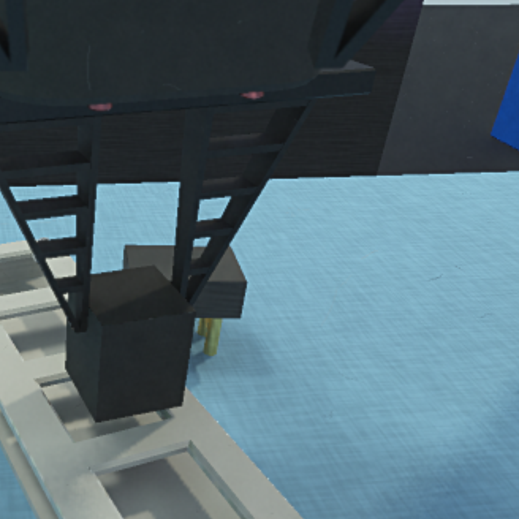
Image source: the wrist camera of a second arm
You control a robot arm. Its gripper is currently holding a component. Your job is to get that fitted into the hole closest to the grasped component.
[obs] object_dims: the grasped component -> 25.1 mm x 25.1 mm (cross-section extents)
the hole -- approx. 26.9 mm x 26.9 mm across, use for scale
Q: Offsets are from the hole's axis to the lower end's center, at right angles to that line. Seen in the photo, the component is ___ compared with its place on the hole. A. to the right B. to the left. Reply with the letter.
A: A

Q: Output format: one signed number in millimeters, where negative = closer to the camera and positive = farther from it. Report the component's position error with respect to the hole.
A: 3

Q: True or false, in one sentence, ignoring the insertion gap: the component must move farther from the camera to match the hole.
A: False, it must not move farther from the camera.

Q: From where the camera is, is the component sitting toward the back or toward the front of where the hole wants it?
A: back

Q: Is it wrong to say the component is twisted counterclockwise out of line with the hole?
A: Yes

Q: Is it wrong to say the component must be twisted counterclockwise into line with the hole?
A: No

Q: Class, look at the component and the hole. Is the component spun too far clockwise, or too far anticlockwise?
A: clockwise
